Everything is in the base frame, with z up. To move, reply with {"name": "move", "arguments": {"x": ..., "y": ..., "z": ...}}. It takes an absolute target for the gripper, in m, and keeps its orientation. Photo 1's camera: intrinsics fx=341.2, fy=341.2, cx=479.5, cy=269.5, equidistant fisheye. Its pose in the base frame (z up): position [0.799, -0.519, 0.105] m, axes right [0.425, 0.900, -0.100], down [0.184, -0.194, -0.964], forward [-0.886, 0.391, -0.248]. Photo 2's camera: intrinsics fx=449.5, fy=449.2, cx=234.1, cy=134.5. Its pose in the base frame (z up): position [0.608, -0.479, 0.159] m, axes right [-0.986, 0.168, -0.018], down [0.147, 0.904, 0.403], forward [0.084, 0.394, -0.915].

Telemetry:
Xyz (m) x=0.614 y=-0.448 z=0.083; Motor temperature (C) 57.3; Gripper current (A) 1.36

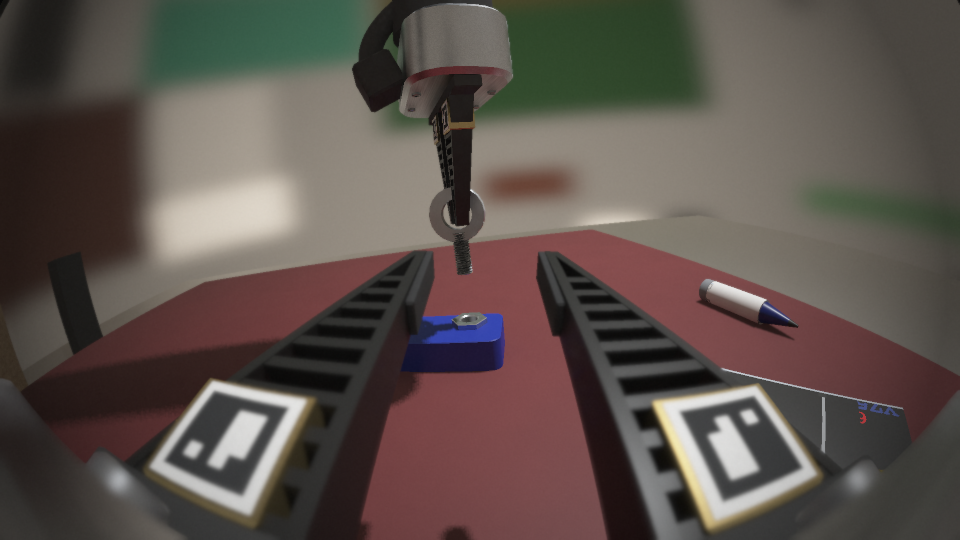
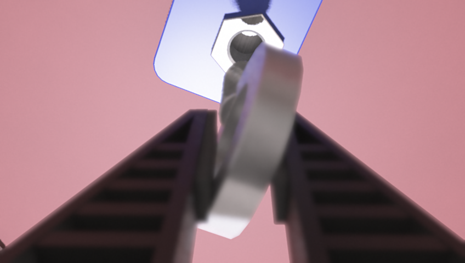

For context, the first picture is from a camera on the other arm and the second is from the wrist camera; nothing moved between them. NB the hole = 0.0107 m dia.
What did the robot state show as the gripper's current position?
x=0.614 y=-0.448 z=0.083
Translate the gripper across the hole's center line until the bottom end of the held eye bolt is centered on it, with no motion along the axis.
{"name": "move", "arguments": {"x": 0.613, "y": -0.448, "z": 0.083}}
